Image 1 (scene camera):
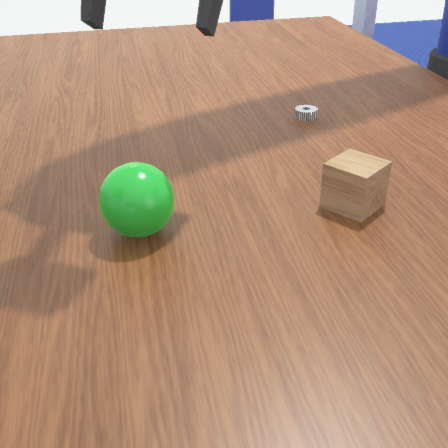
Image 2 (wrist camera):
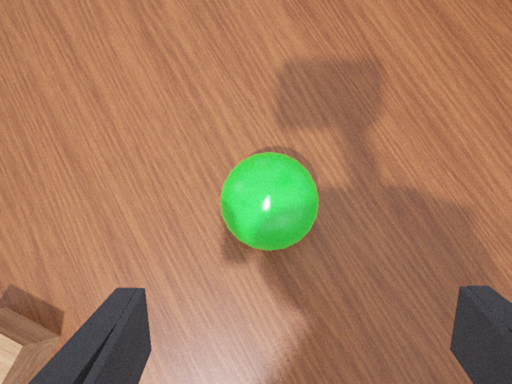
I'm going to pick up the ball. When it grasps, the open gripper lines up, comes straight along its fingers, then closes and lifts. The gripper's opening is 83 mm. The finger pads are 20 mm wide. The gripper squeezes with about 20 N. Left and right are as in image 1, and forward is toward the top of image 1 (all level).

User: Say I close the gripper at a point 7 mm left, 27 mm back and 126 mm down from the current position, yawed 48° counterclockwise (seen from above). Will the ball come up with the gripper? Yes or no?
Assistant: No
